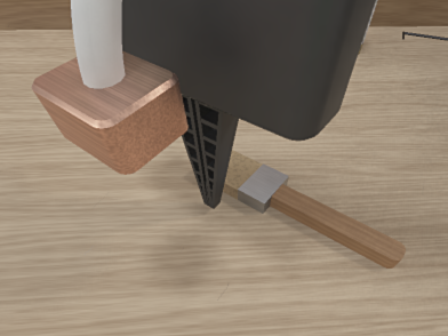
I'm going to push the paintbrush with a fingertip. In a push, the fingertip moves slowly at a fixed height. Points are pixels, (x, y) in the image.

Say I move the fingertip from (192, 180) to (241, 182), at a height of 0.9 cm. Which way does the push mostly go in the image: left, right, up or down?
right

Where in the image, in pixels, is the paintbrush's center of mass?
(277, 195)

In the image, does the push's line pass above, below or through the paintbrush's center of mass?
Above it

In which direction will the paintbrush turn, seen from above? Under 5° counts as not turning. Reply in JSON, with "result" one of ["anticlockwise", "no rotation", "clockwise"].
{"result": "clockwise"}
